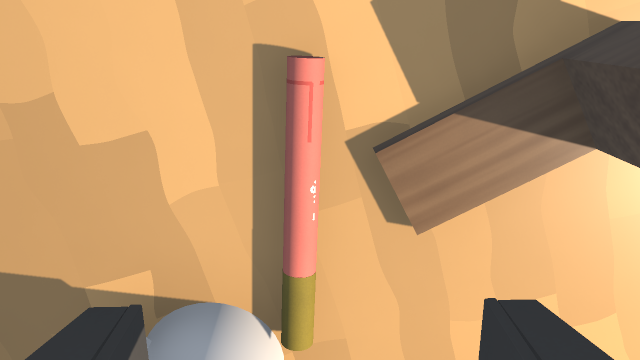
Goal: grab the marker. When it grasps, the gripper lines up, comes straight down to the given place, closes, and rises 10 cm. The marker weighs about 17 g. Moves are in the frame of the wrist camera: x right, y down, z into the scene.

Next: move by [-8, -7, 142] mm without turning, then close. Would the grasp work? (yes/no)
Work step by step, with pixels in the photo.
Open fingertips: [233, 232] and [370, 230]
Their height above the table: 5 mm
Way in: clear.
The fingers overlap it by 11 mm from their tips.
Width at the pads: 16 mm
Once gripped, the pads press on it head-on.
Weight: about 17 g
Center of mass: [301, 212], 11 mm horizontally from the middle of where it's gripped
The pads can hold that.
Answer: yes

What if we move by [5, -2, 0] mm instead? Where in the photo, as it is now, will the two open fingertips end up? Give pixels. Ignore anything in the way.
[171, 334] and [503, 328]

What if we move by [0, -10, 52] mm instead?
[207, 253] and [424, 250]
